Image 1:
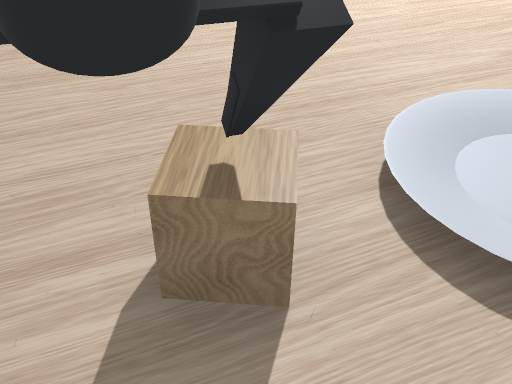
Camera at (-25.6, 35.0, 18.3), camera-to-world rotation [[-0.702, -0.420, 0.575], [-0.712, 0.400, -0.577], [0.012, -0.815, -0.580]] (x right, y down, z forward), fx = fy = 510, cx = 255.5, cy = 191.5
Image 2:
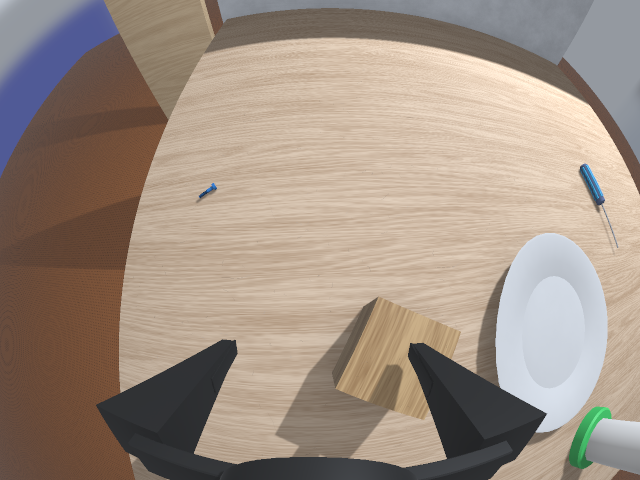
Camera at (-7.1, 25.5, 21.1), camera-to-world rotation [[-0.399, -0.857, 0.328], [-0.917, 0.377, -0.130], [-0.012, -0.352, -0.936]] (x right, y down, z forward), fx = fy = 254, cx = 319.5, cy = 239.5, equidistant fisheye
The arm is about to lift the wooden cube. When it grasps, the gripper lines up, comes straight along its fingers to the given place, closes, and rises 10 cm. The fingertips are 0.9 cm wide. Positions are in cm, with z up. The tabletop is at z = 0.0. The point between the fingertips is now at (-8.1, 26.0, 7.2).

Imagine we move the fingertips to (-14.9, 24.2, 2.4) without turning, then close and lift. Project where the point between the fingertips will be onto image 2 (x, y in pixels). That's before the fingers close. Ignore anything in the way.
(382, 414)

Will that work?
No
